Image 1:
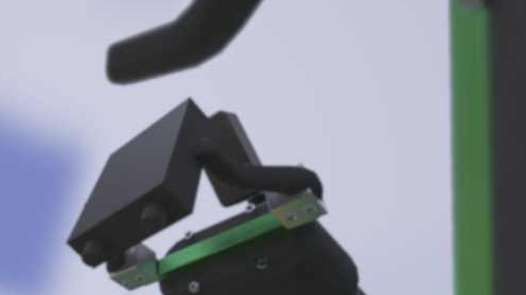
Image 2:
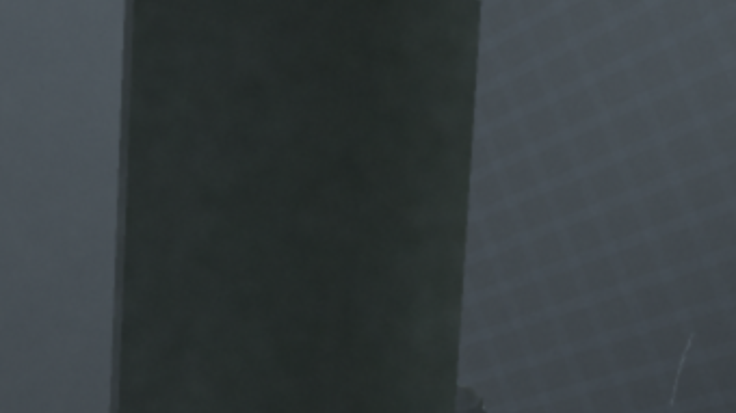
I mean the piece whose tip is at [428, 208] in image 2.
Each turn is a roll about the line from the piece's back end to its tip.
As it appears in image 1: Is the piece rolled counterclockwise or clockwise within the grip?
Counterclockwise
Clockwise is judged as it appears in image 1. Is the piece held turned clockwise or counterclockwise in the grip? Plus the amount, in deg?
Counterclockwise, 5.4 degrees
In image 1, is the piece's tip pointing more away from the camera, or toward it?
Toward
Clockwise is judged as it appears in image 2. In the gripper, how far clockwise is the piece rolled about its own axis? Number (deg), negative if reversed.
+5.4
